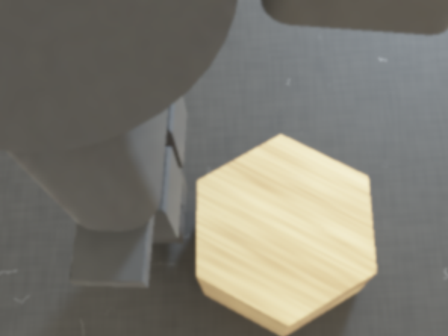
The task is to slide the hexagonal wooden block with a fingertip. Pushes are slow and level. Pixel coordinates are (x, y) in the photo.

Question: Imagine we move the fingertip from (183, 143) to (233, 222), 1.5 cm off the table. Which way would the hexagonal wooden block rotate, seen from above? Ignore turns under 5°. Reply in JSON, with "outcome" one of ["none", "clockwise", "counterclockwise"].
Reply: {"outcome": "counterclockwise"}
